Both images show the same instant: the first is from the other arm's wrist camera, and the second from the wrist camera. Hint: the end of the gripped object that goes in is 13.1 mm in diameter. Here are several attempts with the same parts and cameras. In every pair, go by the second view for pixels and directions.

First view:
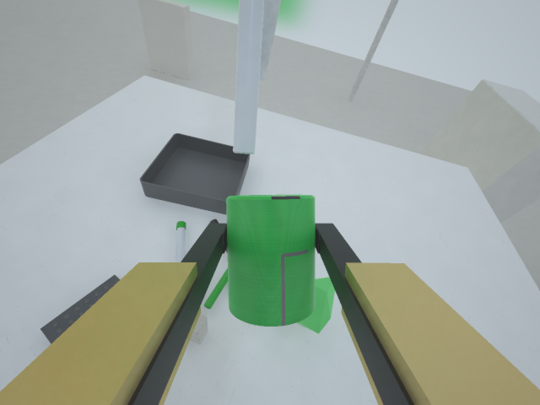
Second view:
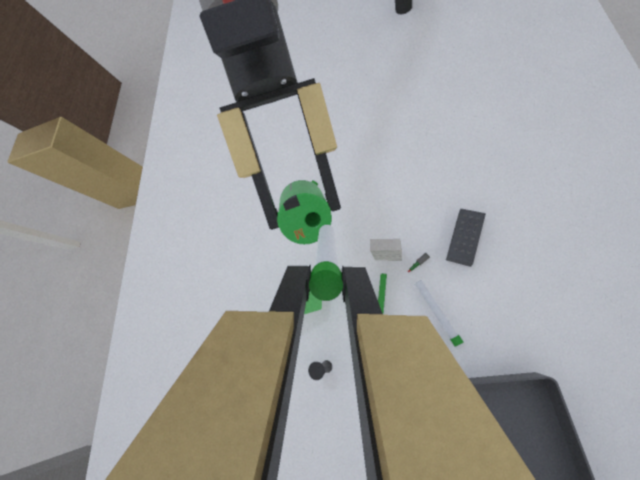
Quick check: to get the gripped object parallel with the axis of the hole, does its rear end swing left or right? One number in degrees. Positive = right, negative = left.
5
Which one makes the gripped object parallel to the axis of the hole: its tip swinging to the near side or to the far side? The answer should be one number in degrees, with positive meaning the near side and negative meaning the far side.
10
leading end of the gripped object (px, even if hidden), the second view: (327, 232)
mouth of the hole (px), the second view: (312, 220)
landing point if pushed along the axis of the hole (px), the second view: (323, 222)
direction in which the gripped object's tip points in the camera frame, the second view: [0.03, -0.26, 0.97]

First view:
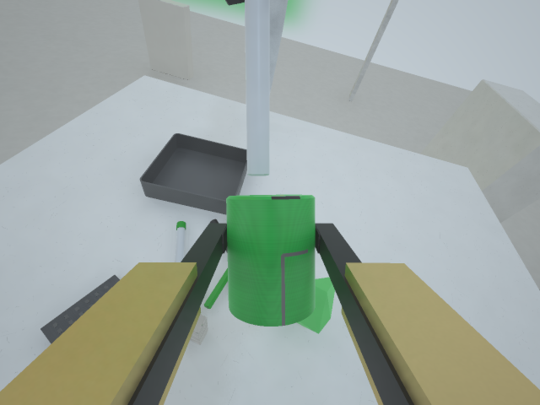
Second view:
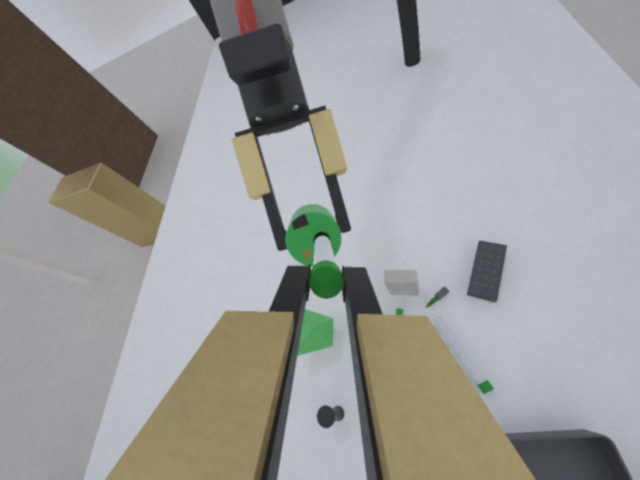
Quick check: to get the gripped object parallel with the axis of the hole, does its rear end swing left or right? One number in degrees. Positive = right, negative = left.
2
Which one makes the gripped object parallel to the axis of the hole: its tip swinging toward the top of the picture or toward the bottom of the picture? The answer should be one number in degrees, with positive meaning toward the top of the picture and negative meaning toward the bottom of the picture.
5
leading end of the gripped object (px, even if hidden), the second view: (322, 243)
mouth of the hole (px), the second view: (321, 239)
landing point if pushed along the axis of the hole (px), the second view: (321, 240)
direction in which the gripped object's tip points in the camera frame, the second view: [-0.01, -0.15, 0.99]

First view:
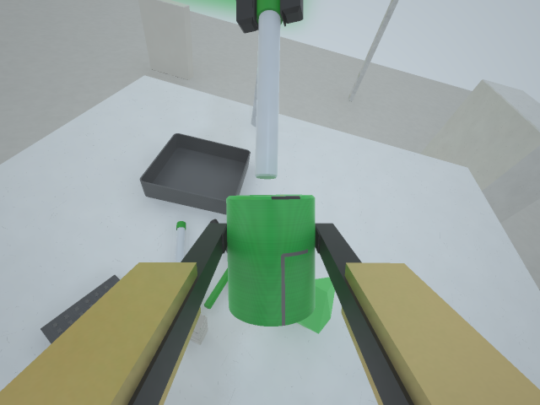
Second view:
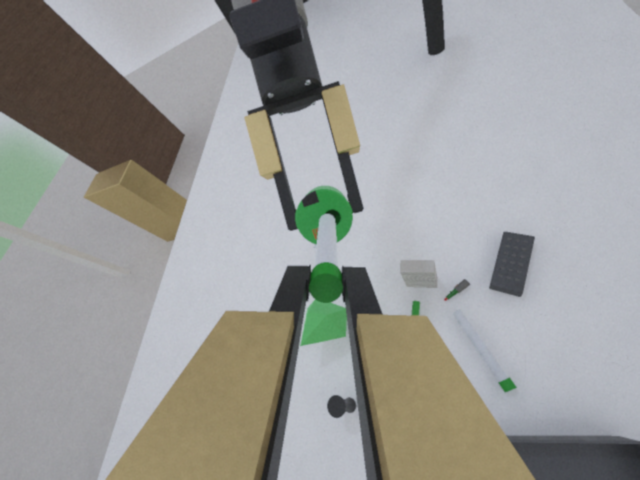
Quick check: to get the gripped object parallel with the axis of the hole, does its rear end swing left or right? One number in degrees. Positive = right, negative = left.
0
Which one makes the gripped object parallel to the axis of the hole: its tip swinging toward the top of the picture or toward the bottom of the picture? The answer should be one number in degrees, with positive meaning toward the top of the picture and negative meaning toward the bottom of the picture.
-7
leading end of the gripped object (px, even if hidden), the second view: (327, 221)
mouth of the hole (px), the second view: (332, 218)
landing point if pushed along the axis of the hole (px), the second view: (327, 219)
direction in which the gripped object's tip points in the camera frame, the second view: [0.03, -0.35, 0.94]

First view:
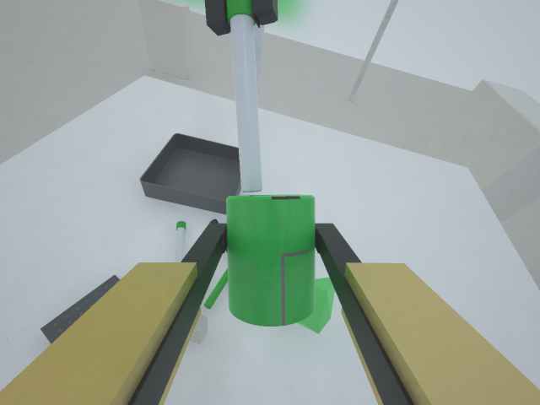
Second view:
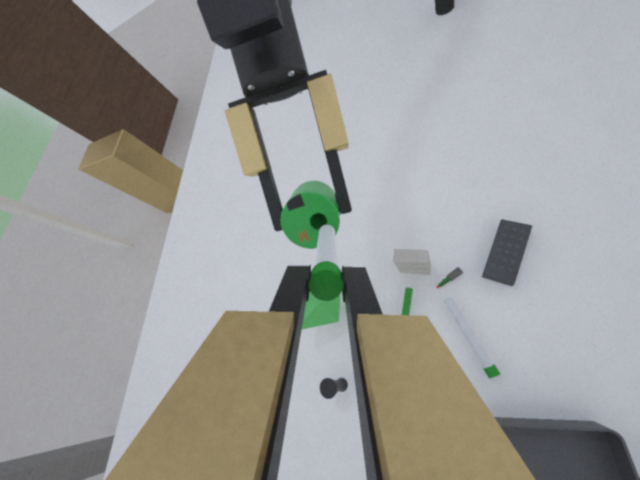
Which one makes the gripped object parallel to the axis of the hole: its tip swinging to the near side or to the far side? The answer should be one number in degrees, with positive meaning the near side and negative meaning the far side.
6
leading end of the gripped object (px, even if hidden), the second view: (327, 232)
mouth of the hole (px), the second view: (318, 221)
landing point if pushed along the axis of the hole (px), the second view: (327, 231)
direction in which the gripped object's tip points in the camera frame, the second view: [0.03, -0.26, 0.97]
